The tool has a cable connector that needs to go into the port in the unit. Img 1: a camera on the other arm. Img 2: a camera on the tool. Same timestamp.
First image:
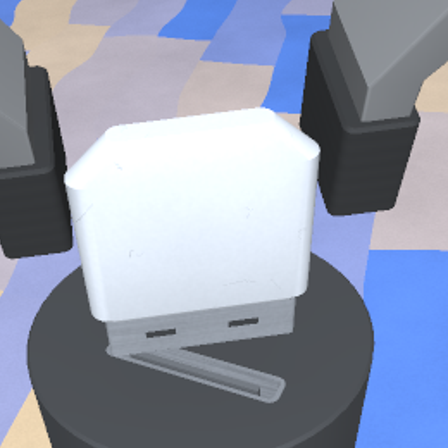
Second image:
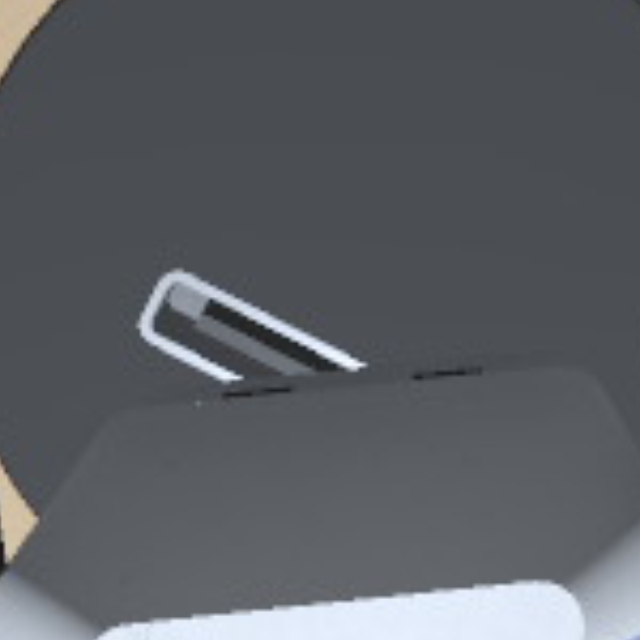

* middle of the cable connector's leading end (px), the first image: (201, 337)
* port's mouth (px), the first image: (192, 366)
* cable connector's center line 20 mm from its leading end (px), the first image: (196, 250)
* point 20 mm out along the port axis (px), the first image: (187, 285)
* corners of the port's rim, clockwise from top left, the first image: (120, 335), (281, 381), (272, 400), (109, 351)
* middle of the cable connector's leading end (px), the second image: (356, 396)
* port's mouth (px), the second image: (335, 393)
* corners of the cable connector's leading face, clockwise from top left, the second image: (146, 388), (559, 347), (564, 404), (151, 445)
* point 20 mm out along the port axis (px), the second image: (324, 476)
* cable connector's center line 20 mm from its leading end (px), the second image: (349, 485)
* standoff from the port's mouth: 6.1 mm
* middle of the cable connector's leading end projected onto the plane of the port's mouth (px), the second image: (358, 375)
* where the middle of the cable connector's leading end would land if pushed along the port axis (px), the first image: (202, 359)
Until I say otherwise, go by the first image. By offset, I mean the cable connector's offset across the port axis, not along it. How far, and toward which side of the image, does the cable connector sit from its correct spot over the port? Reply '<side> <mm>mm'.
right 2.0mm
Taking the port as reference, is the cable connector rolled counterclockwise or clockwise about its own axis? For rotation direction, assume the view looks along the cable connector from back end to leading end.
counterclockwise
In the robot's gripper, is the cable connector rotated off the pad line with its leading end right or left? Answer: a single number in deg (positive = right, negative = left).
0
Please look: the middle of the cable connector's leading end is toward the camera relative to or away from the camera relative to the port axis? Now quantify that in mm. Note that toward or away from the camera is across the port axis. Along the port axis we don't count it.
away, 1.6 mm
